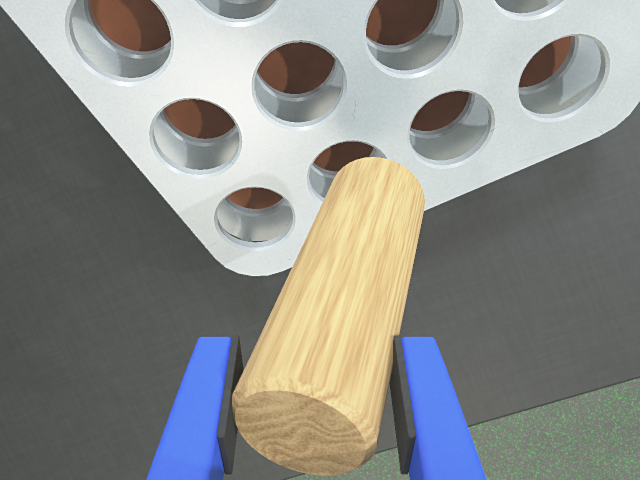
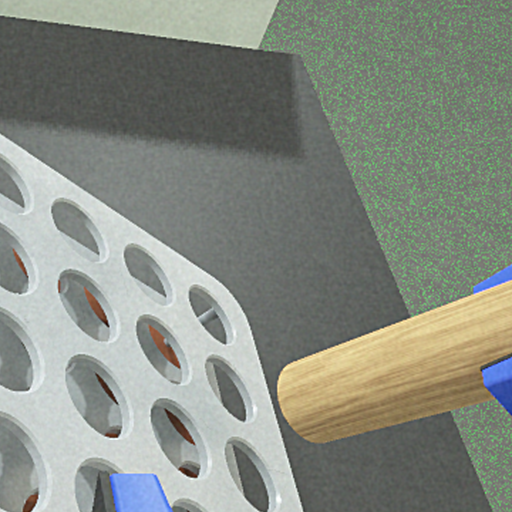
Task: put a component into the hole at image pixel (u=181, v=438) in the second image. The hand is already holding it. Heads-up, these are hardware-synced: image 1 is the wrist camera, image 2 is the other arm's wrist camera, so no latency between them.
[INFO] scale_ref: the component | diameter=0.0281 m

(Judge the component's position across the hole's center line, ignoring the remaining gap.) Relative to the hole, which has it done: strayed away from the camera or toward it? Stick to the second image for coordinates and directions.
away

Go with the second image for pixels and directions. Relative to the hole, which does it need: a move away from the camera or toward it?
toward

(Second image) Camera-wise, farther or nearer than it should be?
Farther

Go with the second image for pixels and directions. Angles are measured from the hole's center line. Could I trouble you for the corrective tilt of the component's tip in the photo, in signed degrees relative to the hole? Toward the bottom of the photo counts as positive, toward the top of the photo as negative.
+7°

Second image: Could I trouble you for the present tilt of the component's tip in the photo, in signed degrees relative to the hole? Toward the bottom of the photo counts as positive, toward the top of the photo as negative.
-7°

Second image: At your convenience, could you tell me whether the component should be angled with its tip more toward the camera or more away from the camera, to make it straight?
Toward

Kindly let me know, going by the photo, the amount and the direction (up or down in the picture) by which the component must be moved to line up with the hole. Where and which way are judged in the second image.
Up, 9 mm

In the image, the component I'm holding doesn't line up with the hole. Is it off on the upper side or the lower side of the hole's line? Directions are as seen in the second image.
lower
